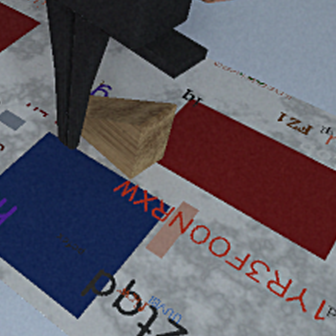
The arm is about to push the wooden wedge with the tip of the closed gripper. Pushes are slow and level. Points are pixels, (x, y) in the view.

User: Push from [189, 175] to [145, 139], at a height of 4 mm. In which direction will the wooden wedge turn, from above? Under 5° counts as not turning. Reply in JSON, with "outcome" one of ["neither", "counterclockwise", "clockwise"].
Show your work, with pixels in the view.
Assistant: In the view, it goes mostly left.
The center of mass is at [122, 128]. Projected to the push's height, it's at [120, 141].
The push's line passes above the center of mass.
Pushing left, above the center of mass, turns it counterclockwise.
Answer: {"outcome": "counterclockwise"}
